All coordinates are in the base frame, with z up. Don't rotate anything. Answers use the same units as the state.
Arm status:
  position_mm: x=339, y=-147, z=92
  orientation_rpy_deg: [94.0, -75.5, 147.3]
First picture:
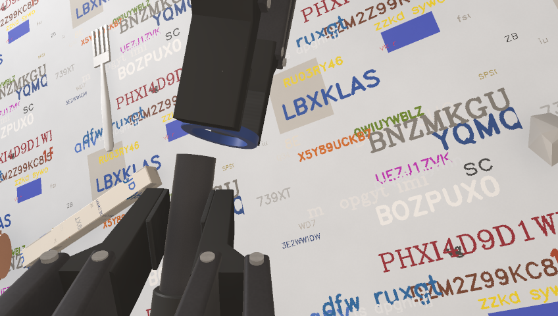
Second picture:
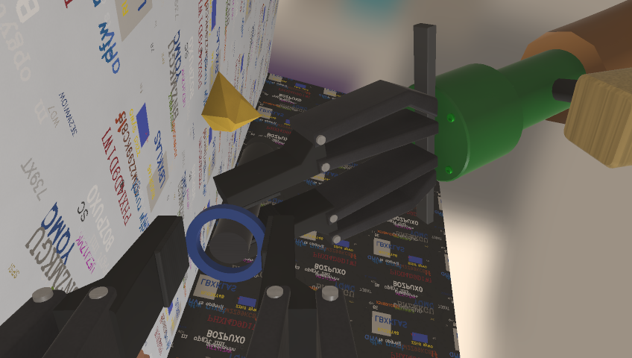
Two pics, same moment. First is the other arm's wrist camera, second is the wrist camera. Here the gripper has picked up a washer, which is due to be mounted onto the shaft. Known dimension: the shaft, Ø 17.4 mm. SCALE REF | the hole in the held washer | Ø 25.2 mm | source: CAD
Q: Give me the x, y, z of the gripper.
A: x=339, y=-147, z=92
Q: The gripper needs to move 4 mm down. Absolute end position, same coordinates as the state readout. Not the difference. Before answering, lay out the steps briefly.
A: Now at x=339, y=-147, z=92
Move by x=0, y=0, z=-4
x: 339 + 0 = 339
y: -147 + 0 = -147
z: 92 - 4 = 88
=> x=339, y=-147, z=88
